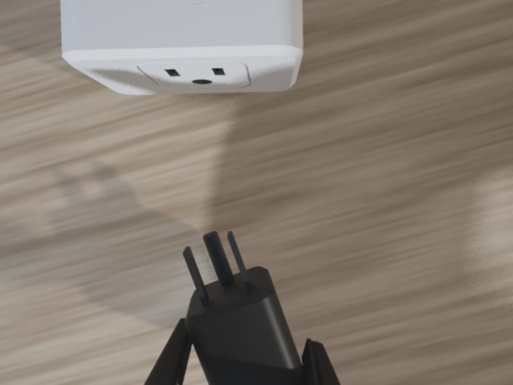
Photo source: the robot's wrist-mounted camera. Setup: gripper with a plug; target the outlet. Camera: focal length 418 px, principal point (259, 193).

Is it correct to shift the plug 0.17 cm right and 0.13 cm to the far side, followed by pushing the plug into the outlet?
No. That move goes the wrong way. Tilt the plug's back end 19° left and 3° to the near side, pivoting on its tip. Roll it 5° counterclockwise, as seen from its back end. Shift the plug 0.17 cm left and 0.13 cm to the far side. Then push it straight in.

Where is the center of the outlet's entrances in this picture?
(198, 77)

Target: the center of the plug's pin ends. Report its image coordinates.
(208, 237)

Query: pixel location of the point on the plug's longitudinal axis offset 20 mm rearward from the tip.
(231, 300)

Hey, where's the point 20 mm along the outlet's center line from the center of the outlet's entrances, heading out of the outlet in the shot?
(200, 146)

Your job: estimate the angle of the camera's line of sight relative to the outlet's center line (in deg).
76

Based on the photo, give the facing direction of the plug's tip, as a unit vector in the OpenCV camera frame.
[-0.33, -0.94, -0.11]

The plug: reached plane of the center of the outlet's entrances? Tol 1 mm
no

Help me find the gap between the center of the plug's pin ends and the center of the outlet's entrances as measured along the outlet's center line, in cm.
4.61

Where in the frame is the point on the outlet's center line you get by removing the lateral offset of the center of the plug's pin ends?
(202, 236)

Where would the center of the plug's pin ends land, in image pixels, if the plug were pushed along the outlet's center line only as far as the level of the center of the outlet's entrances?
(204, 75)
